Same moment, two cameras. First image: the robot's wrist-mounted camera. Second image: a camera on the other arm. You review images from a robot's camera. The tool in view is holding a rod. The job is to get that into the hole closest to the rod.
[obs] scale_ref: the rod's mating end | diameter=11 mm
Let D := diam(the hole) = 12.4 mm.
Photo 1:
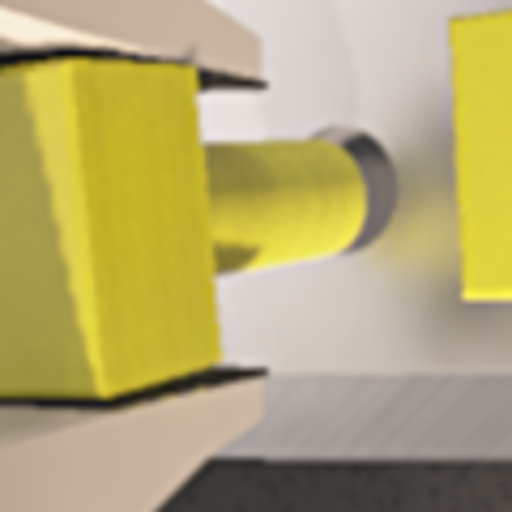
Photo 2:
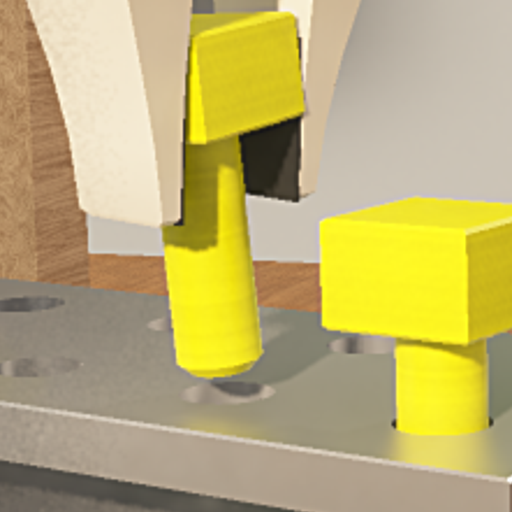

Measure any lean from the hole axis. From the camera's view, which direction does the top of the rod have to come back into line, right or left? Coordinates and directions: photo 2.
Right
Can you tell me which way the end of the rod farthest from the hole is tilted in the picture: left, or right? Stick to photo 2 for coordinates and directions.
Left
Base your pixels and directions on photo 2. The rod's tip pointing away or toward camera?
away
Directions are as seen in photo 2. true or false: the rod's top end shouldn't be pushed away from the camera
false
